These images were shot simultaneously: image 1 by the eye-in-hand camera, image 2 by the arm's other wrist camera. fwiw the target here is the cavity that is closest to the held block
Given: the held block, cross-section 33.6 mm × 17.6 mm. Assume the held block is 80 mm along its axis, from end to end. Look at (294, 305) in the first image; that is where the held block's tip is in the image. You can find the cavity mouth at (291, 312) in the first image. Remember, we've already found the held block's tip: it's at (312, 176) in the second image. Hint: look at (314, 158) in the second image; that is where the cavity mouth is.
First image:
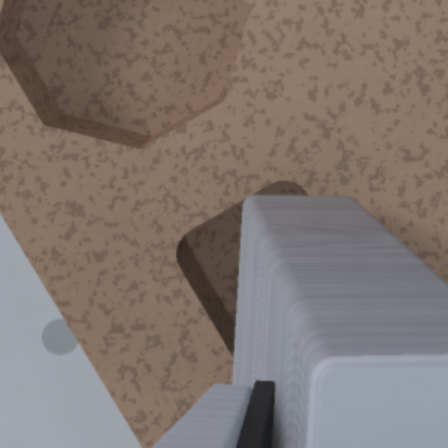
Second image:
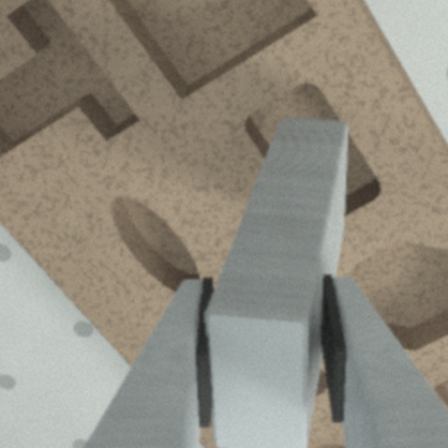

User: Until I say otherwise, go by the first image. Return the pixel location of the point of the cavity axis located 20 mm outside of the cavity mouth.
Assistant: (289, 361)
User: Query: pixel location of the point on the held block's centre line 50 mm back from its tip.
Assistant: (350, 432)
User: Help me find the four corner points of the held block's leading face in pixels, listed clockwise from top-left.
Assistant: (247, 198), (352, 200), (341, 411), (234, 414)
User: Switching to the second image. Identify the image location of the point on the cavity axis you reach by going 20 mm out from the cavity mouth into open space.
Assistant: (314, 190)
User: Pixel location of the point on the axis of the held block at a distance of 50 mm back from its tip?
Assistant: (283, 289)
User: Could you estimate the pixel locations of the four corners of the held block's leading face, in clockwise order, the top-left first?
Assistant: (282, 118), (345, 122), (341, 230), (282, 225)
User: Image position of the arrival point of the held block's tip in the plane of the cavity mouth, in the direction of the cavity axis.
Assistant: (312, 167)
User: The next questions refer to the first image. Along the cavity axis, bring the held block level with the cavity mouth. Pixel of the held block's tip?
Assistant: (295, 294)
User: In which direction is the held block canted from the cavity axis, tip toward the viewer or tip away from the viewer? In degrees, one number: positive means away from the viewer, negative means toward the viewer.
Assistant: 4
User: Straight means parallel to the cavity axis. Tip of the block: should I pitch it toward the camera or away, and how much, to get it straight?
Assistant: Toward, 4°
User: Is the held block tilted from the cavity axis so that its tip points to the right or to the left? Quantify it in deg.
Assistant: Left, 7°
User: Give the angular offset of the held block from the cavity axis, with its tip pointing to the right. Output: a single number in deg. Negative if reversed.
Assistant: -7
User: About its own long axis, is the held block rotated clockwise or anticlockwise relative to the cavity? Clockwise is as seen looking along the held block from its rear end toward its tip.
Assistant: Clockwise
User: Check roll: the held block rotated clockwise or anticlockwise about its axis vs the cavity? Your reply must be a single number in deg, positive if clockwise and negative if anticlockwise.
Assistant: 33
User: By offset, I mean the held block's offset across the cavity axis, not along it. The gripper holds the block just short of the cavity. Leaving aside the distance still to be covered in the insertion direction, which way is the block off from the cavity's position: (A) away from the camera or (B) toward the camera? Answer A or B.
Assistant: B
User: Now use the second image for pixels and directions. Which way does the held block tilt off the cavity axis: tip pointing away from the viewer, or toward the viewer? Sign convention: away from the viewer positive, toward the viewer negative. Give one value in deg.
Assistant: -4
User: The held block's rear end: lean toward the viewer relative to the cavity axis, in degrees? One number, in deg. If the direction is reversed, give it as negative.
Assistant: -4
